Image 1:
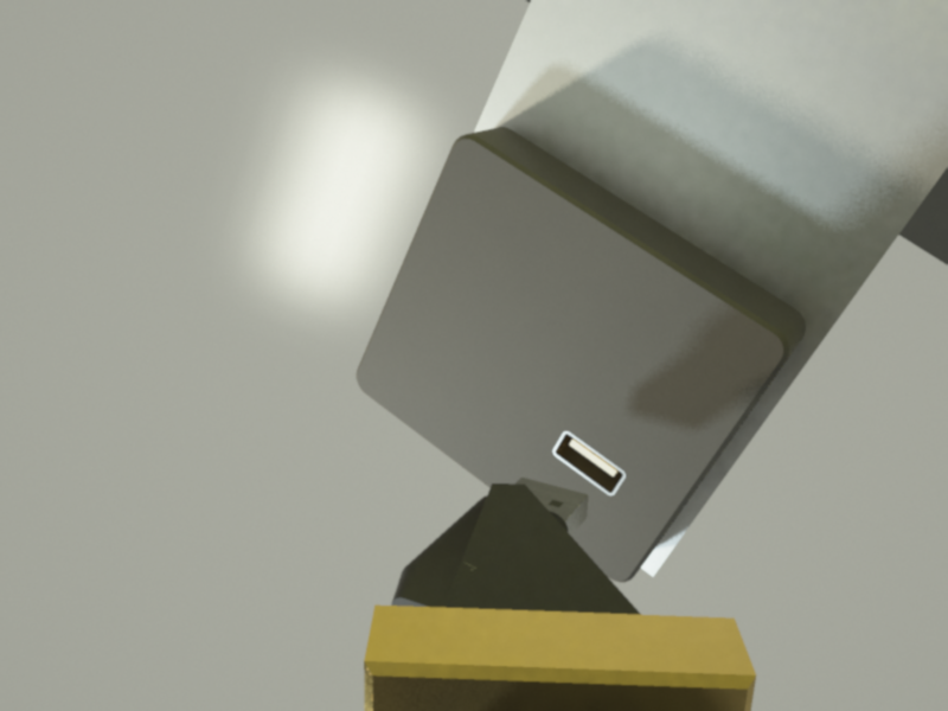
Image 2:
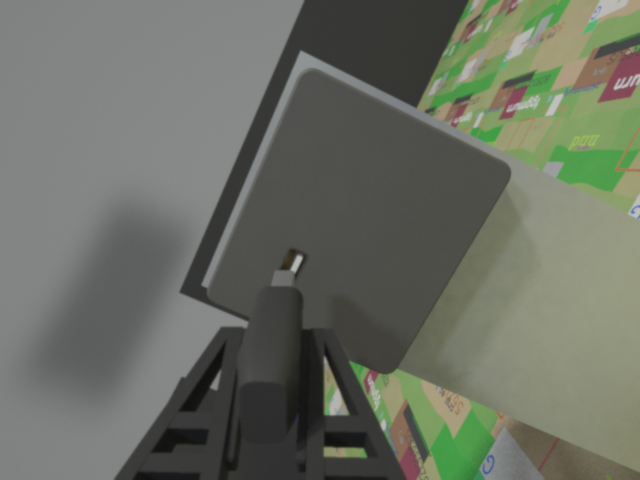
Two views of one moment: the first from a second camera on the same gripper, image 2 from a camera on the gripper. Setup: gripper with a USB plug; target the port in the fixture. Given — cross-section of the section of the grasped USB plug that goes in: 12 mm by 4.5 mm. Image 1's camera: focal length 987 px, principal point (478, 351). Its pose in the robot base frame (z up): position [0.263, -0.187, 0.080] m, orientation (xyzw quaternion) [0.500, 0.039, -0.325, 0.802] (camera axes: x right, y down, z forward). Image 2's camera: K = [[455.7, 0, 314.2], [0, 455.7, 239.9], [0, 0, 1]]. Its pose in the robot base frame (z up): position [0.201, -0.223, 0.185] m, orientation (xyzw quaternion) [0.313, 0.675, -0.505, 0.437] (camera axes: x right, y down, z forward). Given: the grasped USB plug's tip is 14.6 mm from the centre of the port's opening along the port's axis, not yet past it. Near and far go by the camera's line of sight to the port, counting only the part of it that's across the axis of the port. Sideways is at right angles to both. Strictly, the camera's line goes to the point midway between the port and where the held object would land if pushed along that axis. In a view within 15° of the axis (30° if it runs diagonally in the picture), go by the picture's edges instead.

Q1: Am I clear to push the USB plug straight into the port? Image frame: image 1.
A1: No. Twist the USB plug 24 deg clockwise, as seen from its rear end. Then guide it straight in.
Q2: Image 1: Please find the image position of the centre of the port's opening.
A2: (588, 463)
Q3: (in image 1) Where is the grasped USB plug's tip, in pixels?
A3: (554, 497)
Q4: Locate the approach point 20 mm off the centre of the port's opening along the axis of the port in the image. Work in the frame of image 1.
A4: (539, 511)
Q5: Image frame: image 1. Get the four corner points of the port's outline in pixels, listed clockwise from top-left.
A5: (566, 432), (624, 474), (611, 494), (554, 452)
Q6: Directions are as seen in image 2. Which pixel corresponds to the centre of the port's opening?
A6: (289, 271)
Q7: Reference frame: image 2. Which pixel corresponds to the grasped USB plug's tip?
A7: (284, 294)
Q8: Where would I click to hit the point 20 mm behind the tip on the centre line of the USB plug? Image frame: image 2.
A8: (276, 338)
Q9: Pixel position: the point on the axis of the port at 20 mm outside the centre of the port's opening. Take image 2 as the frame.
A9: (282, 304)
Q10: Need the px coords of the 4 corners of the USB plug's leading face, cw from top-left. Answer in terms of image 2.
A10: (274, 270), (294, 270), (294, 317), (275, 317)
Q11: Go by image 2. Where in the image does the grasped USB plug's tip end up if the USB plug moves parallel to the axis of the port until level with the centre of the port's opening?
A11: (289, 271)
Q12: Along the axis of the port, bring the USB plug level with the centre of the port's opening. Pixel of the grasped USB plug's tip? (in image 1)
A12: (588, 463)
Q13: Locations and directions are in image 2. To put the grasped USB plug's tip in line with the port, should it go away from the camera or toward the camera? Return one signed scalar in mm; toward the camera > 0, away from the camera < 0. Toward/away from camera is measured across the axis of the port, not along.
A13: 0
